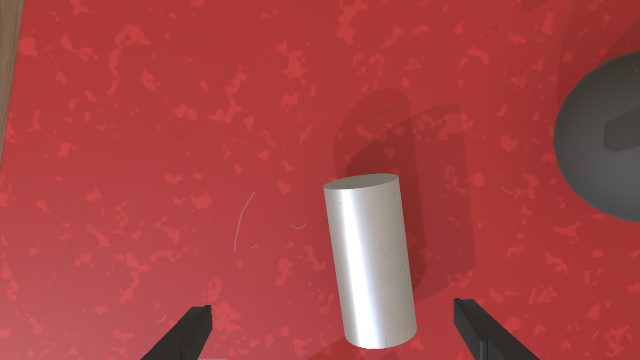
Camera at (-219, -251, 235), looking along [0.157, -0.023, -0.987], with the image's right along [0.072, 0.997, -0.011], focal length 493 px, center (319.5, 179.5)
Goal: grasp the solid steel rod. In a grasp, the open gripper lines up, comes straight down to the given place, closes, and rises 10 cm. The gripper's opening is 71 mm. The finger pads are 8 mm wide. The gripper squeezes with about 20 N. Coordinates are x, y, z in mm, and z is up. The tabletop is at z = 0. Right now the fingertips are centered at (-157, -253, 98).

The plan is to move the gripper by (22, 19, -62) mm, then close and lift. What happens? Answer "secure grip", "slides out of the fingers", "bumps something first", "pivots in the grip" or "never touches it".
never touches it

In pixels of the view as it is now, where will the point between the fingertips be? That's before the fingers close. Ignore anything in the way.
(379, 296)
